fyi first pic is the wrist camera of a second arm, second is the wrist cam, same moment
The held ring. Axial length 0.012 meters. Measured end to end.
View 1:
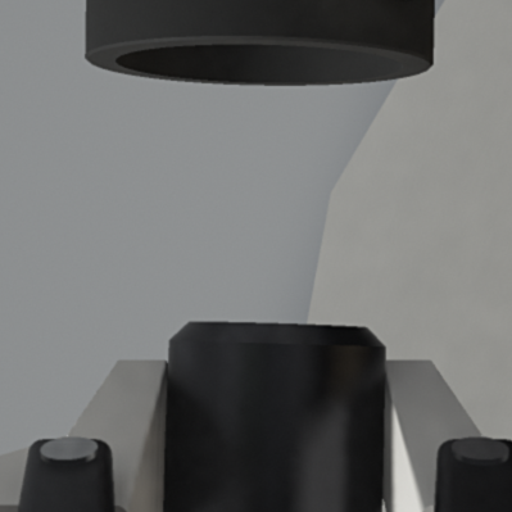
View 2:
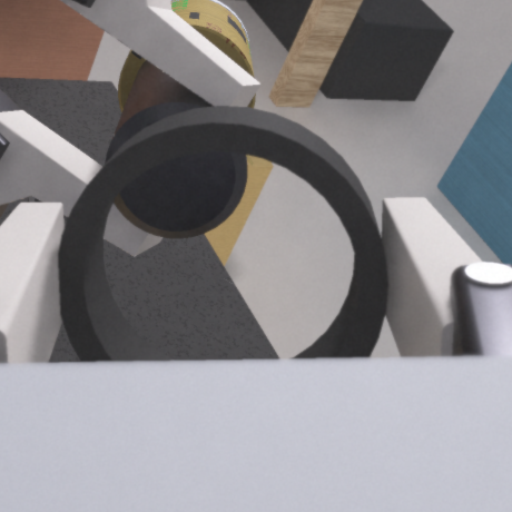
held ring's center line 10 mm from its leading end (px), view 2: [221, 281]
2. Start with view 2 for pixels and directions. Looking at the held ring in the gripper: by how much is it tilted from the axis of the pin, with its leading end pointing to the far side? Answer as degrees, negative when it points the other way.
4
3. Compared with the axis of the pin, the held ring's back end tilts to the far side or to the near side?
near side
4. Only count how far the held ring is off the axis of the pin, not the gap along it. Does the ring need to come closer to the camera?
Yes.
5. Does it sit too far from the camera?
Yes.
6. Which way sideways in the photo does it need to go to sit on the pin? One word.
left
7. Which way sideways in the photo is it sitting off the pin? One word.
right
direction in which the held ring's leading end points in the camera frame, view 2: [0.07, -0.19, 0.98]
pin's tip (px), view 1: [278, 324]
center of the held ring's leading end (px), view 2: [227, 255]
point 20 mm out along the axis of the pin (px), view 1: [283, 137]
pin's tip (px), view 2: [175, 175]
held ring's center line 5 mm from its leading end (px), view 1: [260, 22]
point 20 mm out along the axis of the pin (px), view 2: [169, 219]
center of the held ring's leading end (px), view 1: [259, 66]
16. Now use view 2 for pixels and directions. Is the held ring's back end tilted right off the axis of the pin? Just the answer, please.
no
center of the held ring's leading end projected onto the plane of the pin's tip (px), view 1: [251, 324]
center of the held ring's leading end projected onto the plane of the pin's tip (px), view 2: [225, 183]
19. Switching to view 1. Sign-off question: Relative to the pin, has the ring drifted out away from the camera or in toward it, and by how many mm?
Out away from the camera, 7 mm
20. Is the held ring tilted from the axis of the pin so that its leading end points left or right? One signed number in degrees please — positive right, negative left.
1
